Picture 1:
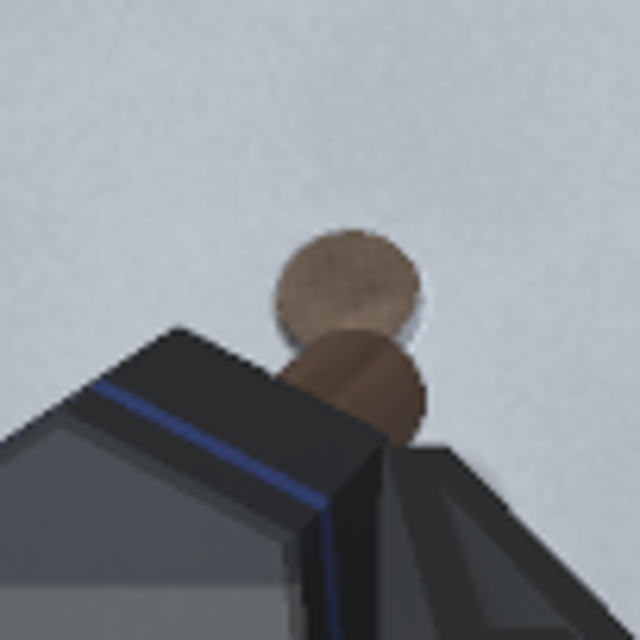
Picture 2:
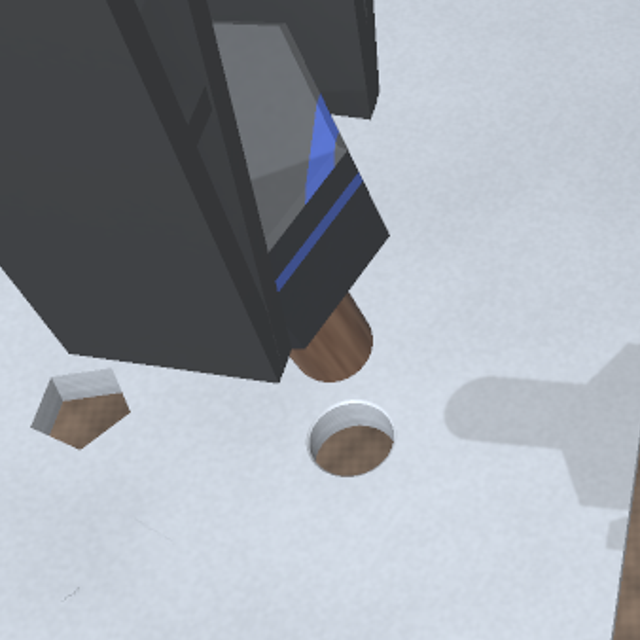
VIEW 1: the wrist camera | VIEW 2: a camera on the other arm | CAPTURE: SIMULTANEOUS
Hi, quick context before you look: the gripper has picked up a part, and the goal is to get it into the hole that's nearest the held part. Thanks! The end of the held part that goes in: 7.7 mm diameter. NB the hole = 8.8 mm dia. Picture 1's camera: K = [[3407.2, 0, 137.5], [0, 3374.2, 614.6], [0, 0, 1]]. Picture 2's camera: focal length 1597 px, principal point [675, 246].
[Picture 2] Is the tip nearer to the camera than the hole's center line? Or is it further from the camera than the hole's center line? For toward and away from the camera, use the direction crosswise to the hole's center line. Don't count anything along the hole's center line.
nearer

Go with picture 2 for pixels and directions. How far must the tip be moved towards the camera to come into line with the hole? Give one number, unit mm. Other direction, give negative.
-1.1

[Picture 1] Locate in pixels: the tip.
[356, 397]

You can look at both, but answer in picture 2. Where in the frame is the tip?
[332, 343]

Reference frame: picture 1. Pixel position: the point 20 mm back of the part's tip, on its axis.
[259, 493]

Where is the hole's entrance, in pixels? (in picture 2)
[351, 437]

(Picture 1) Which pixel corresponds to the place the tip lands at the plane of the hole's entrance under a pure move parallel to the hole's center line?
[337, 317]

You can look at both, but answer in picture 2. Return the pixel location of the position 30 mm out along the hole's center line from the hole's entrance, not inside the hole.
[310, 268]

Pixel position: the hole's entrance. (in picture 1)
[351, 303]

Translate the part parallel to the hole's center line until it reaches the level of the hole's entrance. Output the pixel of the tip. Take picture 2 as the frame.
[356, 445]

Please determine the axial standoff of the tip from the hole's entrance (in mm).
19.4

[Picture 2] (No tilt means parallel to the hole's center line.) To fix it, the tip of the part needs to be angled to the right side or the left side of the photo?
It needs to be angled to the left side.

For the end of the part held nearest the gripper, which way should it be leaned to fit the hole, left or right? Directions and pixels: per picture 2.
right

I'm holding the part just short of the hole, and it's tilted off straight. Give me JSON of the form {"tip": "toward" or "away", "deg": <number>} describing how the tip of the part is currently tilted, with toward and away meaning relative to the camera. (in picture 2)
{"tip": "away", "deg": 15}

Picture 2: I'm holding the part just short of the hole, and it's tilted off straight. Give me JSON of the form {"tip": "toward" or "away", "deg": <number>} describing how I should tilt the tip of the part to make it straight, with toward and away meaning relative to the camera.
{"tip": "toward", "deg": 15}

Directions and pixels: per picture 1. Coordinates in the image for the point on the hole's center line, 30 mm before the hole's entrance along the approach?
[386, 433]

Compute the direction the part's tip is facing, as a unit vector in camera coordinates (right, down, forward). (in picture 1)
[0.30, -0.30, 0.91]
